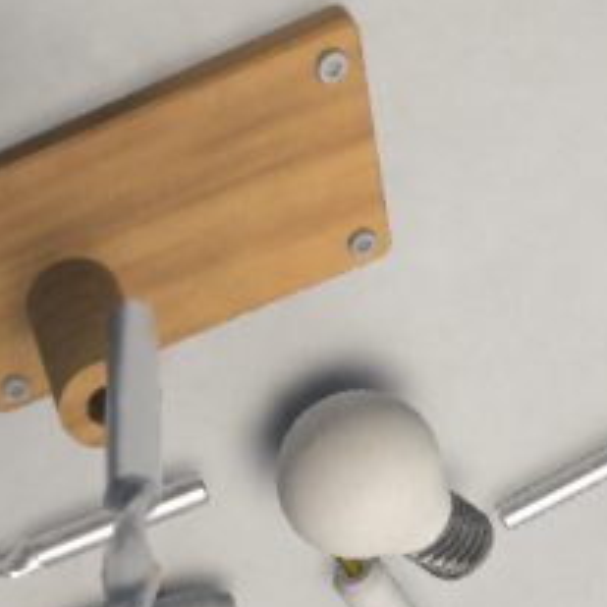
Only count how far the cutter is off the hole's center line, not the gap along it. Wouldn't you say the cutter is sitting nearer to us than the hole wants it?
Yes

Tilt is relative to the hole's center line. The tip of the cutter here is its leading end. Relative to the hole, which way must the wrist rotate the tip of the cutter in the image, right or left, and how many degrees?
Left, 12 degrees

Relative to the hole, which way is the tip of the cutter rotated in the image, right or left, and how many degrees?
Right, 12 degrees

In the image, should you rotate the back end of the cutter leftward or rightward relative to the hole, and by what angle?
Rightward, 12°

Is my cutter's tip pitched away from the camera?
Yes.
